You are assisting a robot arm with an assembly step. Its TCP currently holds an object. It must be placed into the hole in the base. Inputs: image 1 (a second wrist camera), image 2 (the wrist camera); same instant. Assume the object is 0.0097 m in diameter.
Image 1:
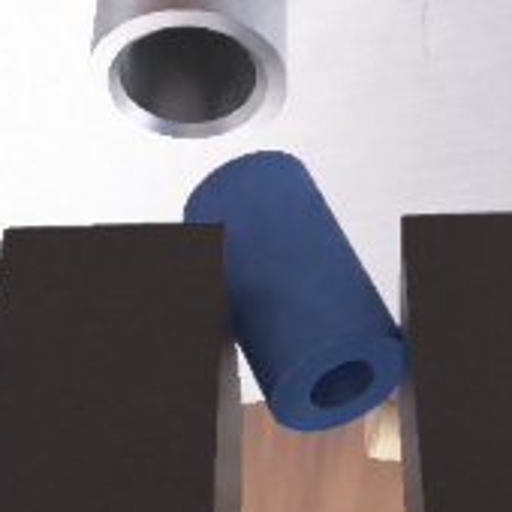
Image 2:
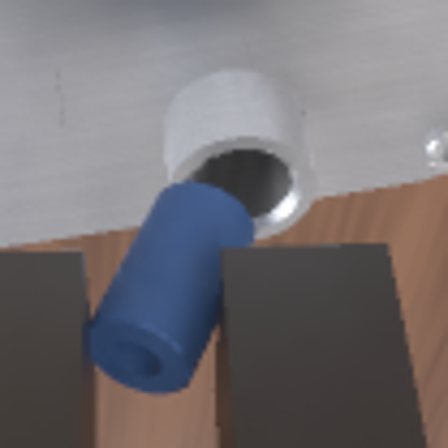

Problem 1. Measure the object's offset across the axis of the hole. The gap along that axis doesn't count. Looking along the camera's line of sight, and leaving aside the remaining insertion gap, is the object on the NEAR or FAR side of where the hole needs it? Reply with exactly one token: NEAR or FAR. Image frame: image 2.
NEAR
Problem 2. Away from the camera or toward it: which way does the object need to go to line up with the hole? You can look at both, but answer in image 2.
away
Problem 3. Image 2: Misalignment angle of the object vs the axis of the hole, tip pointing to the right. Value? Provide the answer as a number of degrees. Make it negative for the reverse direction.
22
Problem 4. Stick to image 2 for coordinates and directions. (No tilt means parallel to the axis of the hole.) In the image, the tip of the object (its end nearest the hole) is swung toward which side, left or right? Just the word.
right
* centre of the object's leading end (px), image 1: (246, 201)
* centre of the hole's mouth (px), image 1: (187, 84)
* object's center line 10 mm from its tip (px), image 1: (301, 306)
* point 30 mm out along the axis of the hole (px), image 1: (166, 448)
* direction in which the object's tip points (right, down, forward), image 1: [-0.39, -0.63, 0.67]
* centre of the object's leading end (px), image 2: (204, 221)
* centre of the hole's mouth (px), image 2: (242, 191)
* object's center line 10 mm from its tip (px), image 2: (165, 300)
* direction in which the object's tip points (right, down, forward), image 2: [0.37, -0.63, 0.68]
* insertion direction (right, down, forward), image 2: [-0.01, -0.67, 0.75]
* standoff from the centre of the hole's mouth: 7.8 mm
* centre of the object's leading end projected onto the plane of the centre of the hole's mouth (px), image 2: (200, 162)
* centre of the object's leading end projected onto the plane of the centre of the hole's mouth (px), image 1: (248, 121)
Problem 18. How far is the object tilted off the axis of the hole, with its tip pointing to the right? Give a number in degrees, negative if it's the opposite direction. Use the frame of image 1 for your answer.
-22
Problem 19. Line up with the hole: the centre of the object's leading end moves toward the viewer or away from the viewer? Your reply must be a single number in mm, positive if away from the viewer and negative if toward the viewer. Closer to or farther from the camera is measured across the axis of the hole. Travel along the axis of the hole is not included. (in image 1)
-3.6
